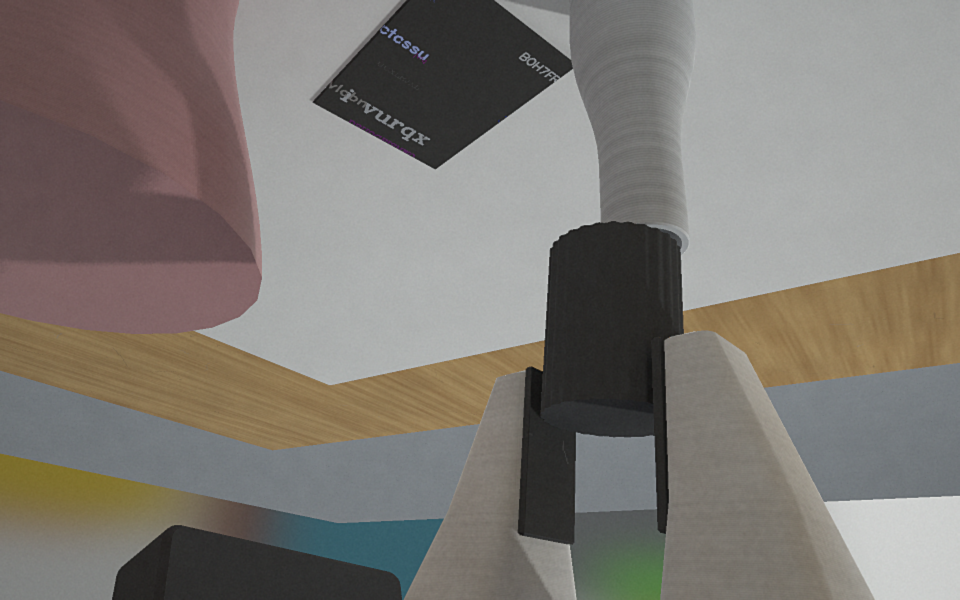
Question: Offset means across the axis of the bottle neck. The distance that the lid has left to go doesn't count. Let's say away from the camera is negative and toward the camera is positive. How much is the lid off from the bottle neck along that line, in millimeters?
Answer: +9.2 mm
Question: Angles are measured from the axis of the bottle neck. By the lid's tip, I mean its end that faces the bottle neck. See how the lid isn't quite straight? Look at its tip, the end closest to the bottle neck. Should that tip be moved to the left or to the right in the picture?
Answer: Left
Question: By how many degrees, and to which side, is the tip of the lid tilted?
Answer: 2.6° to the right
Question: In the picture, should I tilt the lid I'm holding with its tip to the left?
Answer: Yes
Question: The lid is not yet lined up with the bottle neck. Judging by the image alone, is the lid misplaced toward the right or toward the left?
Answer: Toward the left
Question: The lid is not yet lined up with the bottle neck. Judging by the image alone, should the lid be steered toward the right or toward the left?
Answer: Toward the right
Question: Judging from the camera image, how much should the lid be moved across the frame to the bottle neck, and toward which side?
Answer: 5.3 mm toward the right
